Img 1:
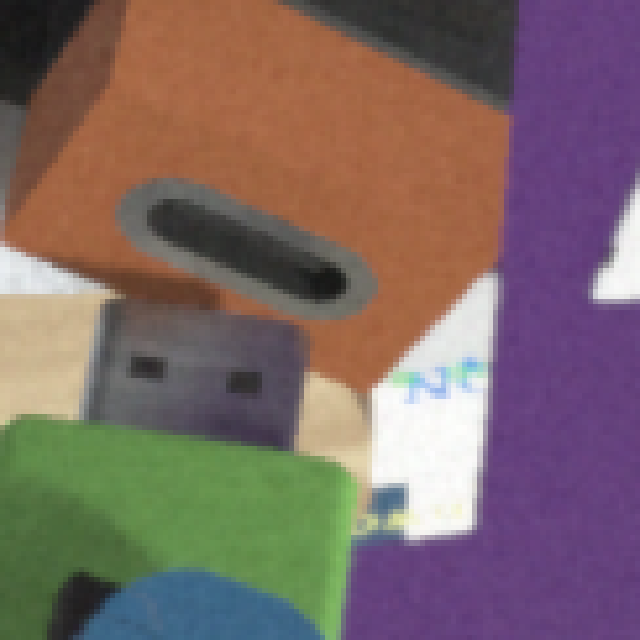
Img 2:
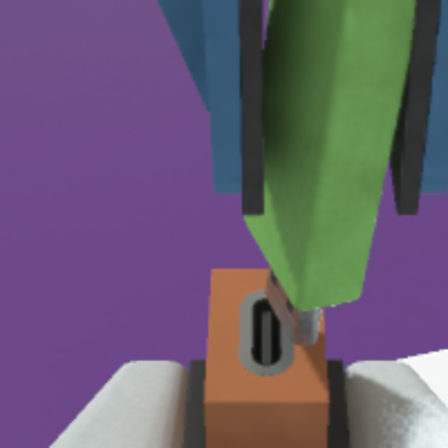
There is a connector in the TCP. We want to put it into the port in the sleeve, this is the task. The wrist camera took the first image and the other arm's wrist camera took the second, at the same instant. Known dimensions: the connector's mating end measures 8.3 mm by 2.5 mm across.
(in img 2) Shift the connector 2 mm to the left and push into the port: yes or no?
No. Tilt the connector's tail end 5.9° to the left, pivoting on its tip. Roll it 21.9° clockwise, as seen from its tail end. Then make that move, and push it straight in.
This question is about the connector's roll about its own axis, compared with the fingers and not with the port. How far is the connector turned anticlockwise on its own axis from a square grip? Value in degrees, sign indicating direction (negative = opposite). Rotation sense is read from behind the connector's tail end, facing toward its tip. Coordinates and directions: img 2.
21.7
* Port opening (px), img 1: [249, 251]
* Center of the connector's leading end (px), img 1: [206, 321]
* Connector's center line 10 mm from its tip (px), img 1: [167, 541]
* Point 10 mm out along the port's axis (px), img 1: [216, 451]
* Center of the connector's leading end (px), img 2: [290, 316]
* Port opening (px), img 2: [266, 331]
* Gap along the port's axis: 2 mm
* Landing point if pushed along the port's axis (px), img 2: [289, 334]
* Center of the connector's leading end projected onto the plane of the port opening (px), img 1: [214, 276]
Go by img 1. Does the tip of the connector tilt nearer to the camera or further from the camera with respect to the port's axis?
Nearer
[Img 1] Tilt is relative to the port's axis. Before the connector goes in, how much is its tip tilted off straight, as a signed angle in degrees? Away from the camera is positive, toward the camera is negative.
-6.2°
